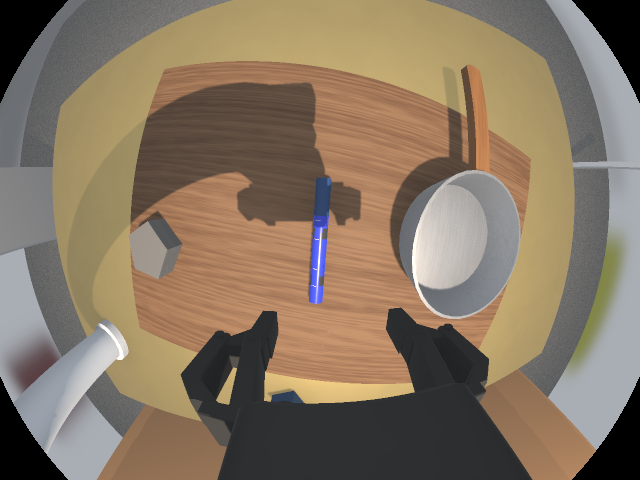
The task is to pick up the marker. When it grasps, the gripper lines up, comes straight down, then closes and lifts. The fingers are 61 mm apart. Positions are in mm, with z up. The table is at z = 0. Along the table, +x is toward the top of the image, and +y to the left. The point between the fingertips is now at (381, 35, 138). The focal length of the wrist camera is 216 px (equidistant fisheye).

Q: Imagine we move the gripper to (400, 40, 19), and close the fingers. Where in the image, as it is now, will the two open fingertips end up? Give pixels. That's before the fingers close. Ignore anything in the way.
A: (290, 243) and (348, 243)

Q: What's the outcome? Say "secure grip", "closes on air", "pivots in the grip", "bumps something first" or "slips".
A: closes on air

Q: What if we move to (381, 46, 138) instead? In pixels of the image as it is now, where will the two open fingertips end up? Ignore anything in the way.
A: (258, 321) and (368, 320)

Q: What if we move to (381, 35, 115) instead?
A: (283, 302) and (376, 301)
